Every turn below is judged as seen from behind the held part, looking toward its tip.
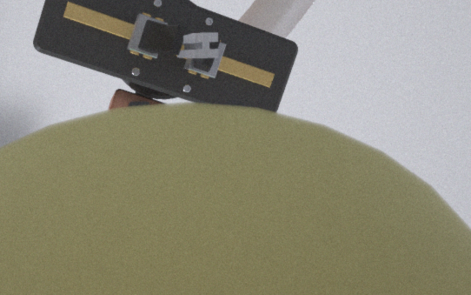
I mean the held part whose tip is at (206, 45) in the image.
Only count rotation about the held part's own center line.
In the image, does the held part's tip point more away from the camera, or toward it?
toward

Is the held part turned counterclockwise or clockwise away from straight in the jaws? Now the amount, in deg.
20° clockwise

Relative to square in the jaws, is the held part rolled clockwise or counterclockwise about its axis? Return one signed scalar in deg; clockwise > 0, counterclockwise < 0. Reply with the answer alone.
20
